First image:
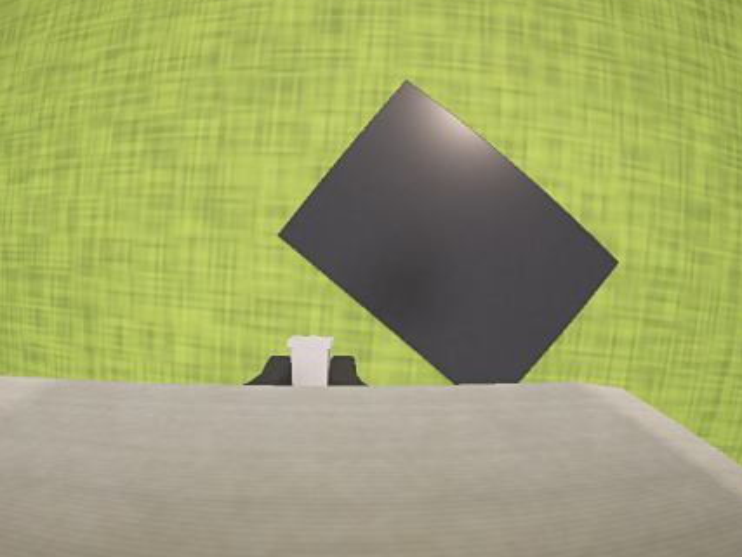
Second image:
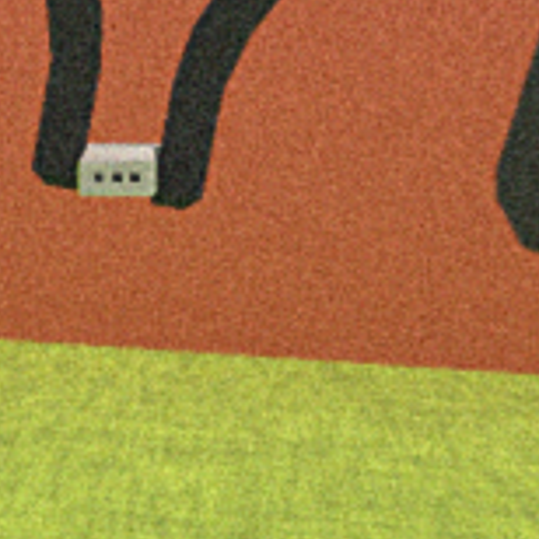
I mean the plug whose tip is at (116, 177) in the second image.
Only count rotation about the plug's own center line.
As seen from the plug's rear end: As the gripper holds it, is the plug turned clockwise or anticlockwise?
clockwise

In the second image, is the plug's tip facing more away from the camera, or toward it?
toward

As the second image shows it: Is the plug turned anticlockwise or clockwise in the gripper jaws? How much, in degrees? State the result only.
11 degrees anticlockwise

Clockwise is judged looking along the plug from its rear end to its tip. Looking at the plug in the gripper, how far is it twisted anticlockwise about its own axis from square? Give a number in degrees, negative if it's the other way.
-11

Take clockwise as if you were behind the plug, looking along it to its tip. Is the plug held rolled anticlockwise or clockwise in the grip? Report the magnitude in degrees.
11 degrees clockwise
